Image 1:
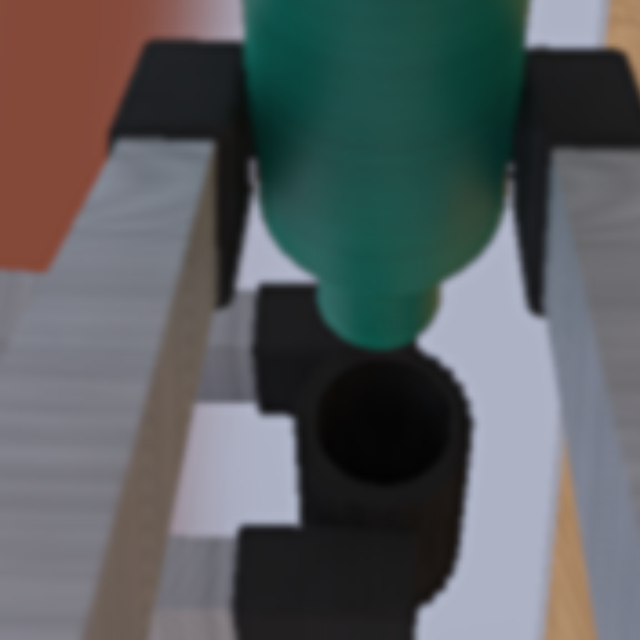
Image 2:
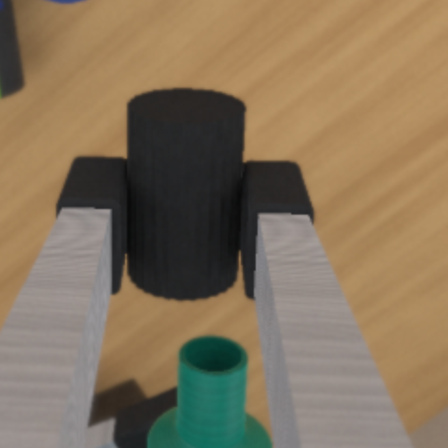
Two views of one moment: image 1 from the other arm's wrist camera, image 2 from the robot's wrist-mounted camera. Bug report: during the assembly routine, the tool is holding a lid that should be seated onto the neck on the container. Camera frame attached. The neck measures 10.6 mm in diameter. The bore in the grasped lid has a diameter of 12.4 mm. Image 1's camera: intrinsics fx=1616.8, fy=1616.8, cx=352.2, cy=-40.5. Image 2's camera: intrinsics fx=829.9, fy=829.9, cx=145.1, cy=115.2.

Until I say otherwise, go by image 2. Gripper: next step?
Move the lid 4.9 mm to the right. Then push it straight on.
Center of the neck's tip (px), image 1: (379, 294)
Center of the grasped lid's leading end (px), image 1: (383, 421)
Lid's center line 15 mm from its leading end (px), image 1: (381, 493)
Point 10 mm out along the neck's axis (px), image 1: (378, 352)
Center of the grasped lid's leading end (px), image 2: (182, 272)
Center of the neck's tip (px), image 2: (213, 354)
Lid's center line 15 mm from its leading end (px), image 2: (184, 177)
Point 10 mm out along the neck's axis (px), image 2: (215, 295)
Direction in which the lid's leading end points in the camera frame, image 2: [-0.01, 0.95, 0.32]
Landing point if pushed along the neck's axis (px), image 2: (180, 350)
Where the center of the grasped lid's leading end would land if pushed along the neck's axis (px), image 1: (385, 346)
